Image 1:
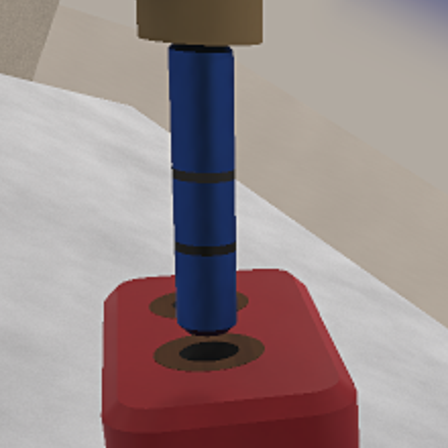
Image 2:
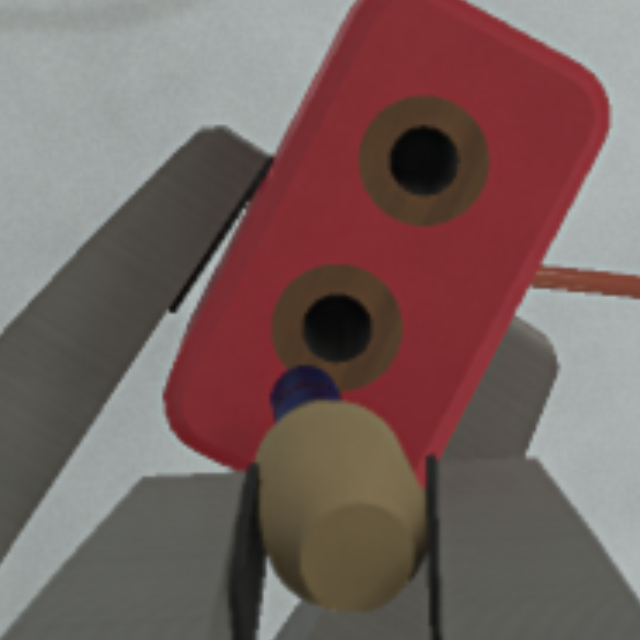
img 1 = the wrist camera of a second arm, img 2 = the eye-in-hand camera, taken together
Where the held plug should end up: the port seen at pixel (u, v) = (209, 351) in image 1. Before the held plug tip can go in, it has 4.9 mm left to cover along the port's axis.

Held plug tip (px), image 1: (207, 330)
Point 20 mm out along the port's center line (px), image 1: (192, 177)
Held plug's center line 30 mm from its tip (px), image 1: (200, 39)
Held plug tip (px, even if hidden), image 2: (303, 396)
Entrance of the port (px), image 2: (337, 328)
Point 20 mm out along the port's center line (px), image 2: (340, 364)
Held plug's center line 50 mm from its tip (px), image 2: (352, 543)
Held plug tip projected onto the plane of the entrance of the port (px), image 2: (304, 386)
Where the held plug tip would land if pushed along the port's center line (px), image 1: (211, 371)
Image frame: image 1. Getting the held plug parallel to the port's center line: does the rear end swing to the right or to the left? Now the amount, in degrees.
Left, 4°
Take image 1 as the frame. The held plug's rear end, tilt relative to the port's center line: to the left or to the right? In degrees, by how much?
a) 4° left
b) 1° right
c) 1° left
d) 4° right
d
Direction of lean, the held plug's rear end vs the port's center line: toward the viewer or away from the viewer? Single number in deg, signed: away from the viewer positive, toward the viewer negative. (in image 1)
1
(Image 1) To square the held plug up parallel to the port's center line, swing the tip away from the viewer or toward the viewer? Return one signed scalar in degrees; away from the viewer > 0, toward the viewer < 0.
1
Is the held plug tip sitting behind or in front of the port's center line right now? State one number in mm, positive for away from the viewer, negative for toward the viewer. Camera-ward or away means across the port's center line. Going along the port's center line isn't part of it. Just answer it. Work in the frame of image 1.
-6.5
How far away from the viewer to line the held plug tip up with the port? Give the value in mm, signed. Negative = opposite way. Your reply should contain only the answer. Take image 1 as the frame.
6.5
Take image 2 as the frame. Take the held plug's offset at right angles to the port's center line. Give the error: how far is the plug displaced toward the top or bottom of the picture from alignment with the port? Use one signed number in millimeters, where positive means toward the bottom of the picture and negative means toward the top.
+5.6 mm
